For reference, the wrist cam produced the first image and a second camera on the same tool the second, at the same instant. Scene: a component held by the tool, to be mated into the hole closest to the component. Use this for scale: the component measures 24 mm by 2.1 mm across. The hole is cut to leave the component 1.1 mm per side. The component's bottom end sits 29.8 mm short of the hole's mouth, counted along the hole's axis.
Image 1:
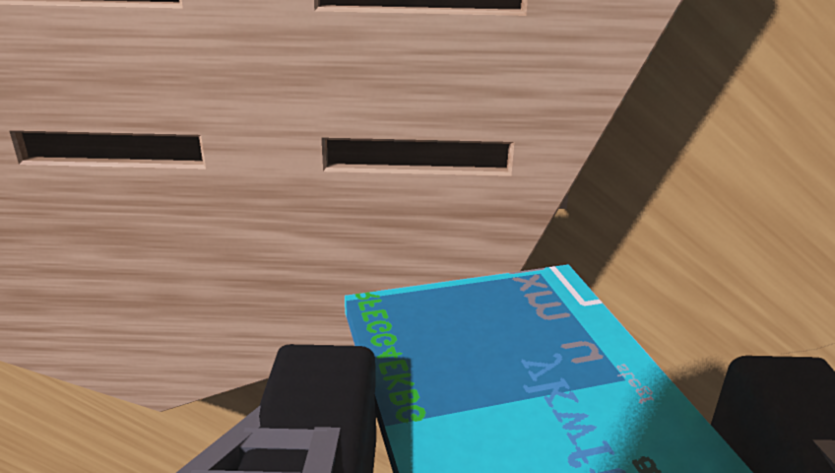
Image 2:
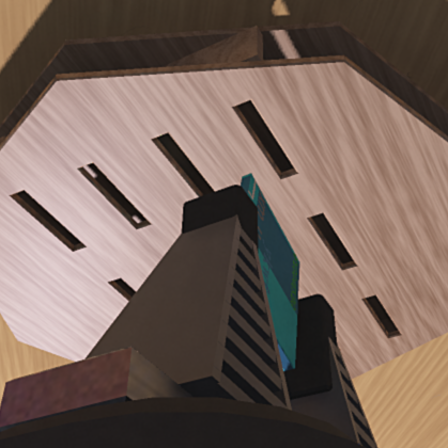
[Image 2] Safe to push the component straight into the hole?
No. Swing the component's rear end 5° to the right and 16° away from the viewer, pivoting on its leading end. Shift the component 5.6 mm away from the viewer. Then guide it straight in.
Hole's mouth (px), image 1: (417, 156)
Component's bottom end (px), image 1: (460, 286)
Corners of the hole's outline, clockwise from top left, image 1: (324, 140), (511, 144), (508, 172), (326, 168)
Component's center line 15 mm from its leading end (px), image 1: (518, 385)
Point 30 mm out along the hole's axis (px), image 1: (412, 263)
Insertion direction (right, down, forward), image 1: [0.02, -0.46, 0.89]
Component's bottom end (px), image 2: (272, 220)
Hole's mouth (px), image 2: (267, 141)
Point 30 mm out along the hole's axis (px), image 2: (270, 238)
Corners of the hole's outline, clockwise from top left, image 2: (234, 107), (250, 100), (296, 172), (281, 178)
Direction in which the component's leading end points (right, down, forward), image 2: [0.10, -0.56, 0.82]
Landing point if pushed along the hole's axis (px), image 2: (268, 124)
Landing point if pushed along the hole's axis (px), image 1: (451, 175)

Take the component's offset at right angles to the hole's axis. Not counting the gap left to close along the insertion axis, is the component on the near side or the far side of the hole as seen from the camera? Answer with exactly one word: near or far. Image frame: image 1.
far
